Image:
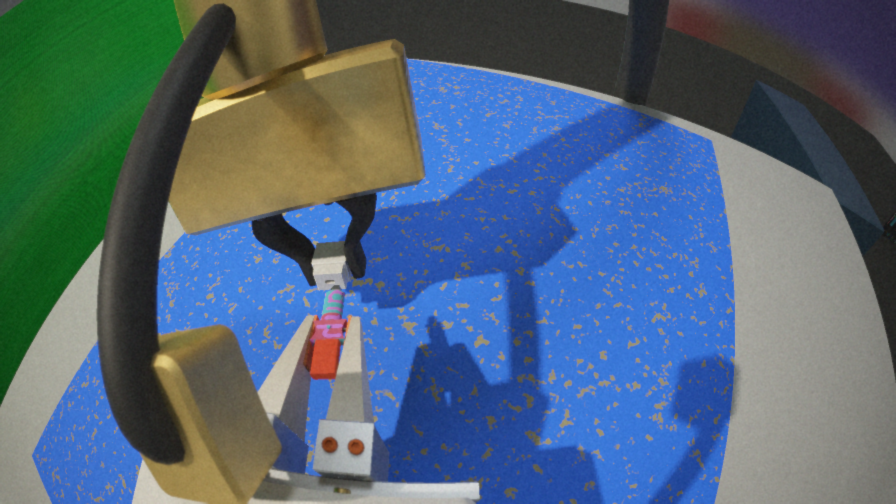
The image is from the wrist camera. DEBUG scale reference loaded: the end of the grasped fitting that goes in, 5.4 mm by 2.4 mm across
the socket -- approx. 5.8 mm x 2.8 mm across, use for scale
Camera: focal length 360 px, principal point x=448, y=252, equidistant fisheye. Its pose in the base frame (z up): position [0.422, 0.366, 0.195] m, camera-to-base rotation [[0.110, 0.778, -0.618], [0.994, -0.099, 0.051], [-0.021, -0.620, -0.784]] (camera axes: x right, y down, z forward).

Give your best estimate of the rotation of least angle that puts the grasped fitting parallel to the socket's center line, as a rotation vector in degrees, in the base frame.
[0, 3, -1]
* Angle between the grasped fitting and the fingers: 8 degrees
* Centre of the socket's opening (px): x=329, y=281
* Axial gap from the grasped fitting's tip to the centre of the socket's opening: 16 mm
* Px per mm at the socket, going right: 1.9
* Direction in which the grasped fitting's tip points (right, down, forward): [-0.12, -0.61, 0.78]
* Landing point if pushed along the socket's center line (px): x=340, y=262
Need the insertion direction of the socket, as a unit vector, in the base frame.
[-0.99, 0.00, -0.17]
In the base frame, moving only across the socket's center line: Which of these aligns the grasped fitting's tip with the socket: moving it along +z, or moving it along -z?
-z
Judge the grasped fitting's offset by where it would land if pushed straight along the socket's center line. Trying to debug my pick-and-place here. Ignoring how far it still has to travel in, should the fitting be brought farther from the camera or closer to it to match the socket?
Farther
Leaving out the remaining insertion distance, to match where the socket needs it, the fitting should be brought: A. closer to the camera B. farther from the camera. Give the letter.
B
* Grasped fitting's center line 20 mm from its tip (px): x=331, y=318
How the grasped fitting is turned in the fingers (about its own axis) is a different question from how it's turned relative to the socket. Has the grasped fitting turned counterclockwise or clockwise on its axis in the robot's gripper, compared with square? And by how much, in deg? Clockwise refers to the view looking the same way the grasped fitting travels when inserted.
Unclear from this view: probably between 20 degrees clockwise and 13 degrees counterclockwise. A closer look or another angle would help.
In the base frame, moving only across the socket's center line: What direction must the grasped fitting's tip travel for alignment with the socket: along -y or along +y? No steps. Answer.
-y
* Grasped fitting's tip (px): x=336, y=286
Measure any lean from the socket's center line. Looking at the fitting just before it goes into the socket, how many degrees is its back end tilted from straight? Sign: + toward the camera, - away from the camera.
+4°
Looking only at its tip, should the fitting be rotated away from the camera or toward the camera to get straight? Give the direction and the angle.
Toward the camera, 4°
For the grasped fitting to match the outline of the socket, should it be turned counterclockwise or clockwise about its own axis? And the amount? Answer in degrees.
Unclear from this view: probably between 21 degrees clockwise and 12 degrees counterclockwise. A closer look or another angle would help.
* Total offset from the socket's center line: 16 mm
